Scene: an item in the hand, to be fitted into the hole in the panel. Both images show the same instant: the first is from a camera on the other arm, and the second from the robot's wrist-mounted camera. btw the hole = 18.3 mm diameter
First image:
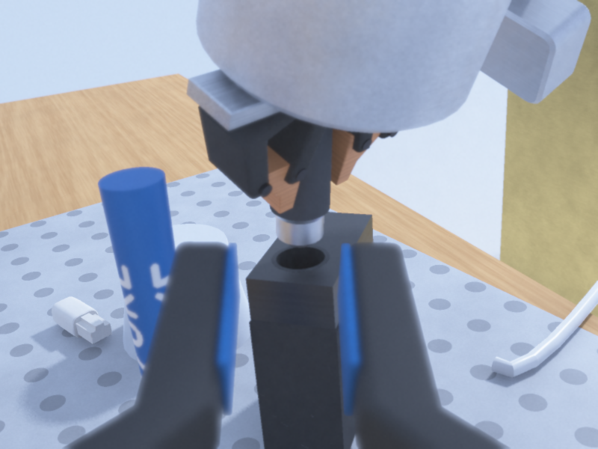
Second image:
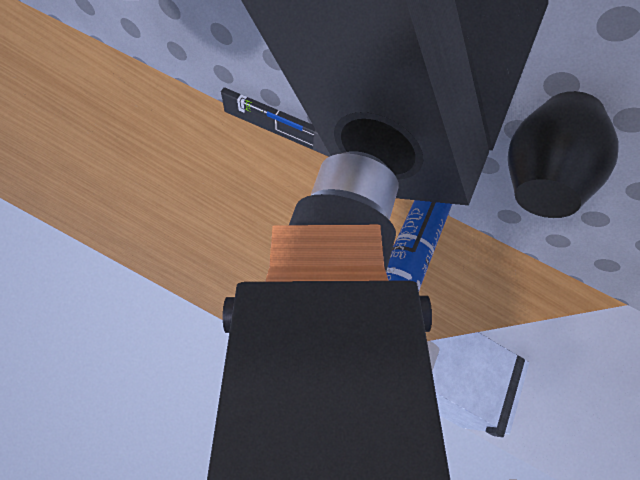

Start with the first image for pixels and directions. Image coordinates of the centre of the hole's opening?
(300, 257)
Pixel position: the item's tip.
(299, 238)
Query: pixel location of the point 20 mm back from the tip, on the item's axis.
(299, 190)
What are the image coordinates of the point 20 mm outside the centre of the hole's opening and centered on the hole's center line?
(296, 208)
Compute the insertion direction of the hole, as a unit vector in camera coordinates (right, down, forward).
[0.08, 0.91, 0.40]
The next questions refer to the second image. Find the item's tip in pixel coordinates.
(362, 168)
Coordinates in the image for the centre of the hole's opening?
(377, 148)
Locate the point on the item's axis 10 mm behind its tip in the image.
(350, 207)
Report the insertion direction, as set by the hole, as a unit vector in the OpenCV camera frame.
[0.43, -0.81, 0.39]
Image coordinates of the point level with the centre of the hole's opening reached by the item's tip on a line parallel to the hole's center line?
(374, 144)
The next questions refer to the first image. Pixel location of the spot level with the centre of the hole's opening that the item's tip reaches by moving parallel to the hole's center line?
(301, 256)
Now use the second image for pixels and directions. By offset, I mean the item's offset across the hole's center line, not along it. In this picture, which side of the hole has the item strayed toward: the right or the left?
It has strayed toward the left.
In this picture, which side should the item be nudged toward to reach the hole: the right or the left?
It should be nudged toward the right.
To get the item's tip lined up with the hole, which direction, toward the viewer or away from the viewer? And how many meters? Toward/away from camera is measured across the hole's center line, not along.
away, 0.0009 m
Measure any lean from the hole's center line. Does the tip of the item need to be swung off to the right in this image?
Yes.
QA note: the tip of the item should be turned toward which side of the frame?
Right
